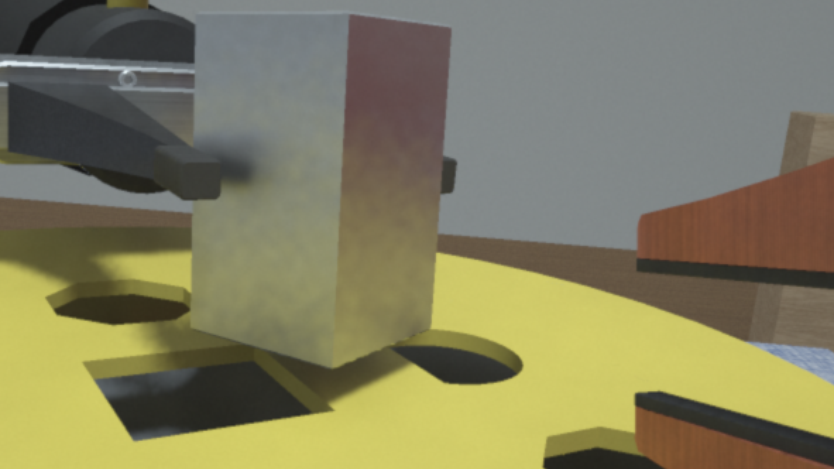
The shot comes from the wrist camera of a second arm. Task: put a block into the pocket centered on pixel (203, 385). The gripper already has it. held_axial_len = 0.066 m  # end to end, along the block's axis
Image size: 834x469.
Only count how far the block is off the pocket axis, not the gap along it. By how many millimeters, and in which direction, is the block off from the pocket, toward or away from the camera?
15 mm away from the camera
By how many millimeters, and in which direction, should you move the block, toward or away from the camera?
15 mm toward the camera
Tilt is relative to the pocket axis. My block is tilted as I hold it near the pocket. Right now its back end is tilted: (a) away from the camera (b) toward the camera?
a
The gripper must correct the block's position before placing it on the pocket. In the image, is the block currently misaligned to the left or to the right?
To the right
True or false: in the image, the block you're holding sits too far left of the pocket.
False
